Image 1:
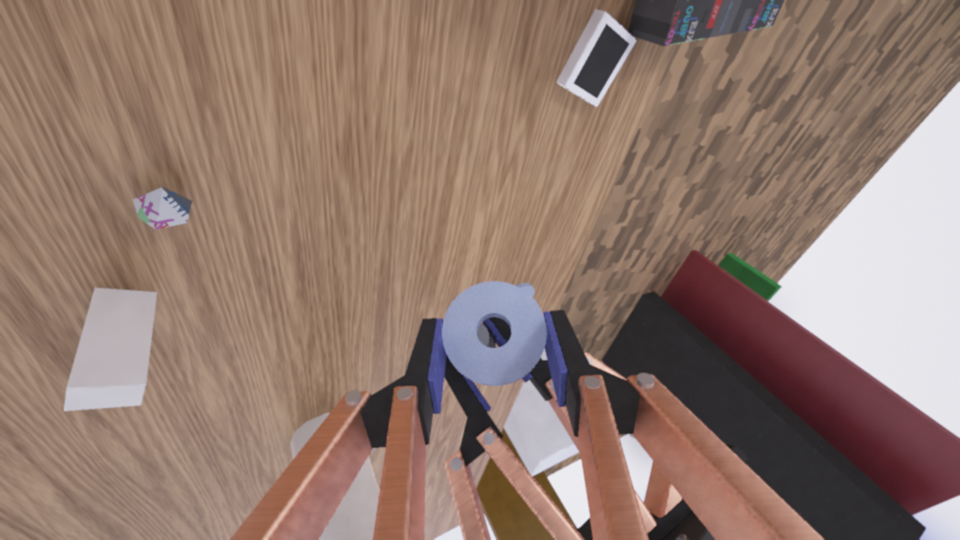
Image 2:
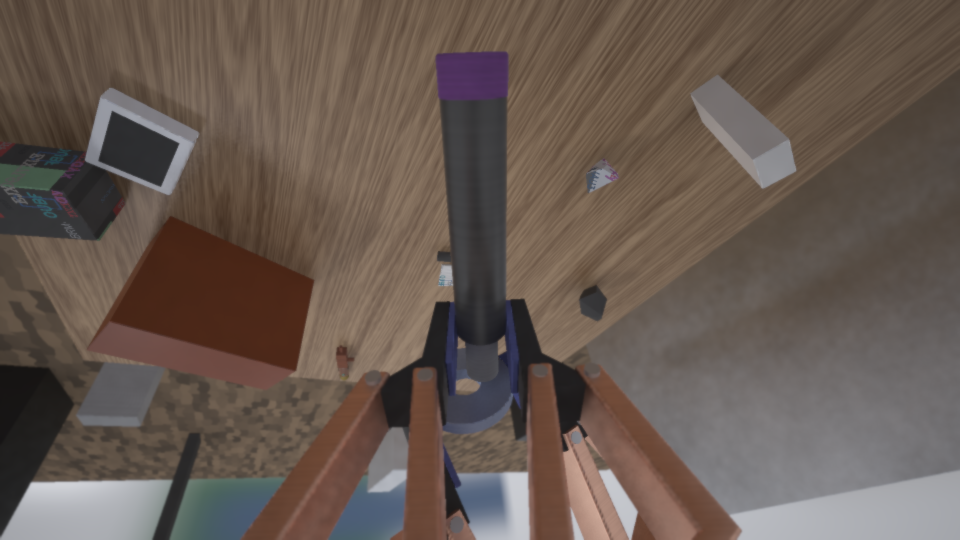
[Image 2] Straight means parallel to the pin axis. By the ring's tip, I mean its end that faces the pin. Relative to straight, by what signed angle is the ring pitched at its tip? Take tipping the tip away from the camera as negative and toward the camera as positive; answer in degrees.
+3°
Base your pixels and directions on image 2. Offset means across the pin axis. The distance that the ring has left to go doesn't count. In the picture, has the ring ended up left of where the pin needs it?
Yes
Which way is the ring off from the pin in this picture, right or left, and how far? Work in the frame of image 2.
Left, 7.5 mm
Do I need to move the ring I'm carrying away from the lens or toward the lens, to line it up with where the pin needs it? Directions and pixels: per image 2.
I need to move it away from the lens.
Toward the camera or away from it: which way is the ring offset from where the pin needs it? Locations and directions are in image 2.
Toward
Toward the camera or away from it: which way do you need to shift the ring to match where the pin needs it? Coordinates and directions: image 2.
Away
